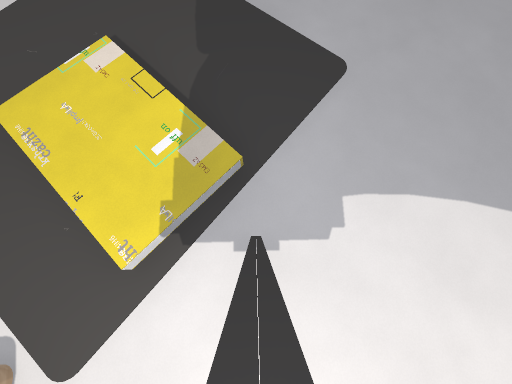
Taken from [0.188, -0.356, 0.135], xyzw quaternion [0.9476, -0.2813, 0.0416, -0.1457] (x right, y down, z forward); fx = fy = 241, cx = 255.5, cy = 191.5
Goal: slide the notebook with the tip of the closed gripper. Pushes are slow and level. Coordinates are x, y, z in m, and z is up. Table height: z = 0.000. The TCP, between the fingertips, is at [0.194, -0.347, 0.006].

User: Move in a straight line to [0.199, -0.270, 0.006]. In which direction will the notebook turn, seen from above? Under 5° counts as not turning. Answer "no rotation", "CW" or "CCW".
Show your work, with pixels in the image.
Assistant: The push goes from [256, 246] to [194, 134].
In the image, it goes mostly up.
The center of mass is at [117, 138].
The push's line passes right of the center of mass.
Pushing up, right of the center of mass, turns it counterclockwise.
Answer: CCW

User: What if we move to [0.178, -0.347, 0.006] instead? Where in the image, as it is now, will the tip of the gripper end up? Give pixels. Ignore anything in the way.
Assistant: [230, 263]

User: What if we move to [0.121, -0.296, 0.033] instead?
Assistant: [47, 232]

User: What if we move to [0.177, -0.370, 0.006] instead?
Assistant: [254, 305]

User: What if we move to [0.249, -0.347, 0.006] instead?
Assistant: [339, 191]
